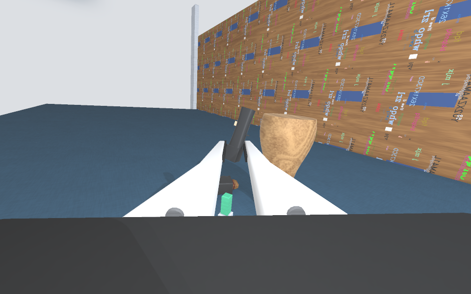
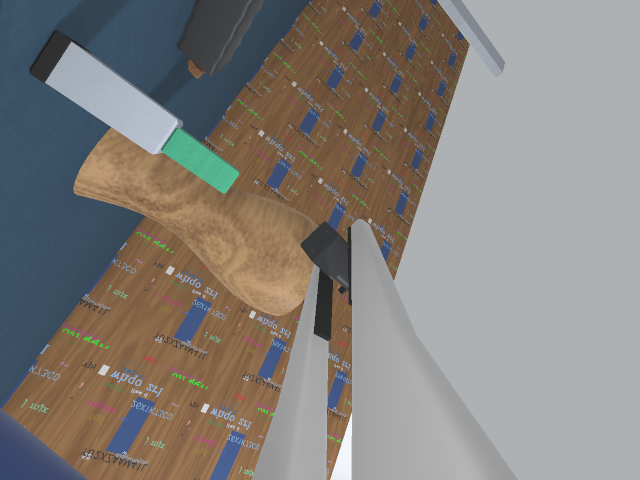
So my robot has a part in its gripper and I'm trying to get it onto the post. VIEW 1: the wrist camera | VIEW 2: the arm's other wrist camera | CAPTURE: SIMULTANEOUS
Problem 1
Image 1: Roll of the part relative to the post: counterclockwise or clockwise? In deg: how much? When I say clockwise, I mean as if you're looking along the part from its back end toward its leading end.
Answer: 1.3° counterclockwise
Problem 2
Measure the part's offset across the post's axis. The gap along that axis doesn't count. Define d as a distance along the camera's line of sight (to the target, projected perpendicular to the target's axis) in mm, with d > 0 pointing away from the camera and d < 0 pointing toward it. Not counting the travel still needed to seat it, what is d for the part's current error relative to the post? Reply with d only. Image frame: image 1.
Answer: 3
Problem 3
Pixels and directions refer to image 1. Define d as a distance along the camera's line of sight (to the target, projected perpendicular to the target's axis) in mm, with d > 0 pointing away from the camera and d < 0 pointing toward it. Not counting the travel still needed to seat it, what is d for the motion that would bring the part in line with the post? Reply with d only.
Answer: -3
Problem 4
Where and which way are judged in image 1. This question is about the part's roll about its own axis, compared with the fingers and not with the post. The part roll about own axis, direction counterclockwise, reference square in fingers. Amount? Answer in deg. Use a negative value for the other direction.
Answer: -22.7
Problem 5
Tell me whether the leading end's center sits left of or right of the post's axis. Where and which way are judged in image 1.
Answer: right
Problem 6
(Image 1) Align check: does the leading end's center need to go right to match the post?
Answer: no
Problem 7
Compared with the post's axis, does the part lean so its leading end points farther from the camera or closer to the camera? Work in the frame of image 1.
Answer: closer
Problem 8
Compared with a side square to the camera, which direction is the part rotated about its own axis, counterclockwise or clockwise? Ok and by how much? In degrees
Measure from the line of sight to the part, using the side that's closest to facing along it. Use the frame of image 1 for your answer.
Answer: Hard to tell from this view: probably between 44.0° clockwise and 13.0° clockwise. I'd look again from closer, or from another side.
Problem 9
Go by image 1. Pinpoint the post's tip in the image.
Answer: [227, 195]
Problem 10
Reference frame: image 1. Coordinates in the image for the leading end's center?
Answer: [231, 159]
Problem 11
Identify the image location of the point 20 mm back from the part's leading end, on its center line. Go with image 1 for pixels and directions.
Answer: [238, 136]
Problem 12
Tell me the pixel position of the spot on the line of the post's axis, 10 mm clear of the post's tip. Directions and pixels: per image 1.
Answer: [228, 184]
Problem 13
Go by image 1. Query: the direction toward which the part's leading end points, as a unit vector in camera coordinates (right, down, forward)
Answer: [-0.32, 0.94, 0.14]
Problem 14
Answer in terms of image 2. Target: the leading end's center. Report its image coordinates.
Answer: [318, 240]
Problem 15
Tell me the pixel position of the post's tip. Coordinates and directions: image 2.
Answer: [232, 182]
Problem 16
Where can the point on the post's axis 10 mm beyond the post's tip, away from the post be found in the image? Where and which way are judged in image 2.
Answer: [262, 203]
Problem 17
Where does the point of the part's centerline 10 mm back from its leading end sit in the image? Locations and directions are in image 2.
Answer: [335, 257]
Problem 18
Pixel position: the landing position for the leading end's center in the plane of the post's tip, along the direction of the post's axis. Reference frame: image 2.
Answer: [233, 179]
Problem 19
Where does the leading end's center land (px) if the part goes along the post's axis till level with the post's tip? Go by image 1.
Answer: [228, 193]
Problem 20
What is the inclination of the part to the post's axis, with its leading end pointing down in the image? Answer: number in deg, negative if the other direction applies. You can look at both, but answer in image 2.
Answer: -8.3
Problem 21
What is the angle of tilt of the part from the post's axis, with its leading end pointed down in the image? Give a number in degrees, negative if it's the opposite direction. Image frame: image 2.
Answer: -8.3
